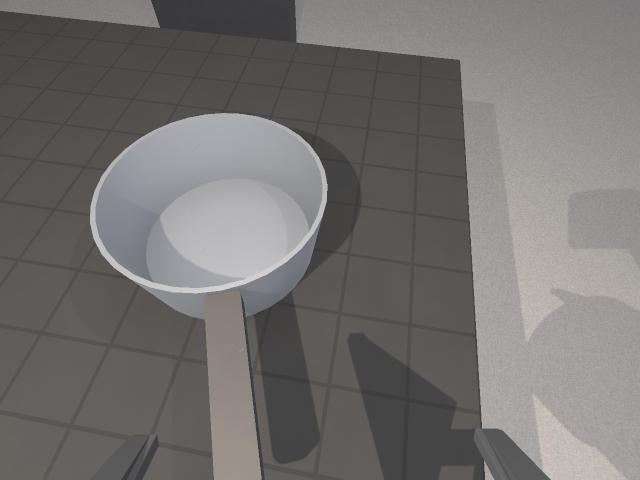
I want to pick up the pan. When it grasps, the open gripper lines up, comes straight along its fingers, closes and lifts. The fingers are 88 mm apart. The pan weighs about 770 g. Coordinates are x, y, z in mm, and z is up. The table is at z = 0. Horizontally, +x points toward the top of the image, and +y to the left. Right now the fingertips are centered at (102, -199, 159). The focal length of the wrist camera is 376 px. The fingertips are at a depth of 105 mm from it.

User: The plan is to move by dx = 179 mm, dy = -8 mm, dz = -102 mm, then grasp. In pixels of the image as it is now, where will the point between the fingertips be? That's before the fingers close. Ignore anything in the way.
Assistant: (327, 190)

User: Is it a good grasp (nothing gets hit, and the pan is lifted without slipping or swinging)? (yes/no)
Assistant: no
